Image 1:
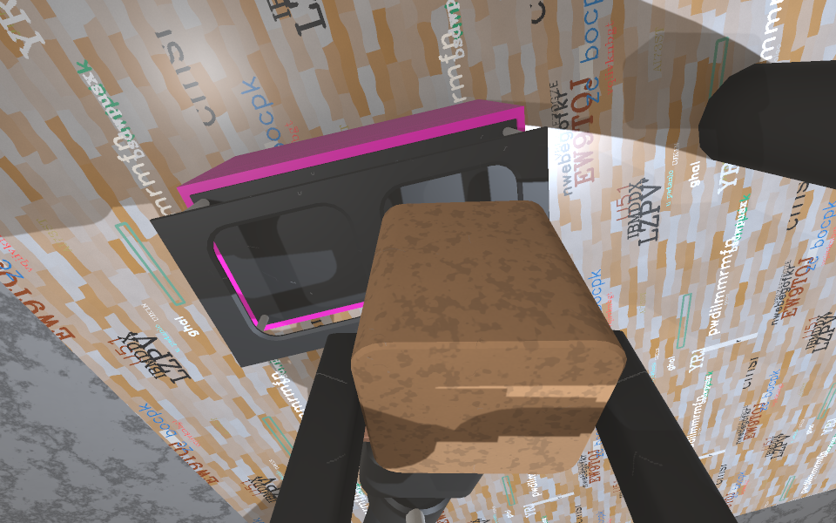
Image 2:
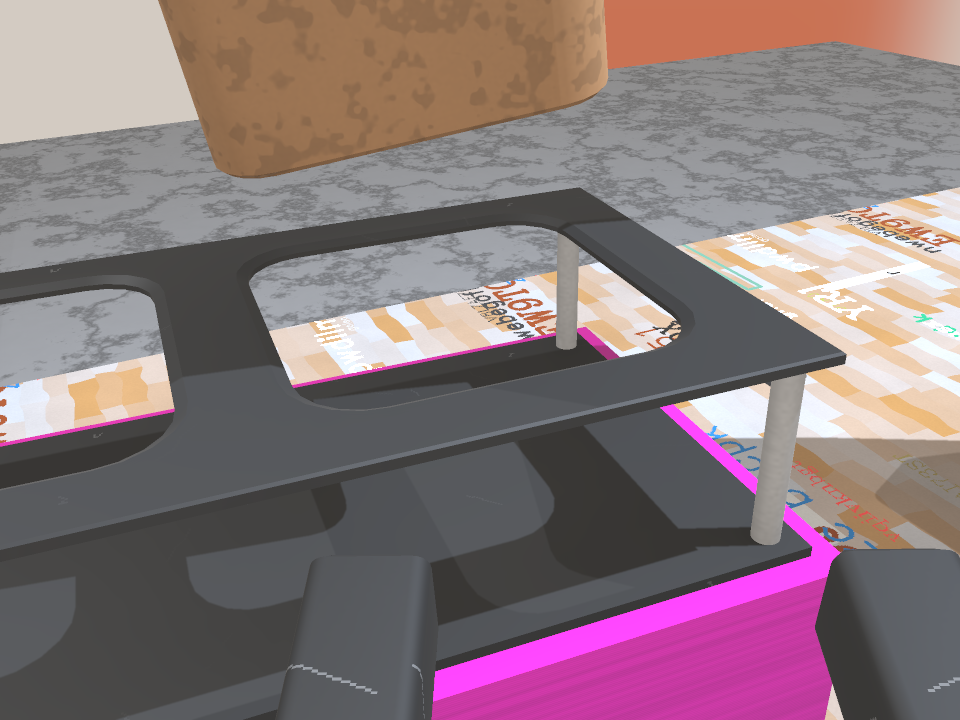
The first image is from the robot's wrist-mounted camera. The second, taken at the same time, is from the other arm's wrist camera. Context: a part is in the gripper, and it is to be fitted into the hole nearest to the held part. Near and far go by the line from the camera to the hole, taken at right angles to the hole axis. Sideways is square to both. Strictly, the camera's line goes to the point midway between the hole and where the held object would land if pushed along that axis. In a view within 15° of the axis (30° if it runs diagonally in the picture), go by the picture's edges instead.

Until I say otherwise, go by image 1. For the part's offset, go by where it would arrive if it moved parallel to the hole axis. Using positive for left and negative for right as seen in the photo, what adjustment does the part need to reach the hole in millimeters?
-4.3 mm

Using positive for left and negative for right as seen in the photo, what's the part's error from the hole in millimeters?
+4.3 mm

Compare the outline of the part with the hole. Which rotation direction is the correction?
Counterclockwise

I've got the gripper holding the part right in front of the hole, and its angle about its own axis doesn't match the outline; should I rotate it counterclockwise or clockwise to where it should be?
Rotate it 9° counterclockwise.

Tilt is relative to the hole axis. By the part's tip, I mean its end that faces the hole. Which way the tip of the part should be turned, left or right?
It should be turned to the left.

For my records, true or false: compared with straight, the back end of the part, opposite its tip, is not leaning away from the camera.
False

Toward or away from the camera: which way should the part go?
Away from the camera

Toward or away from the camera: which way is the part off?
Toward the camera

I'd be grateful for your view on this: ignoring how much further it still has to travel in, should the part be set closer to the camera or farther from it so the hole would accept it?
farther
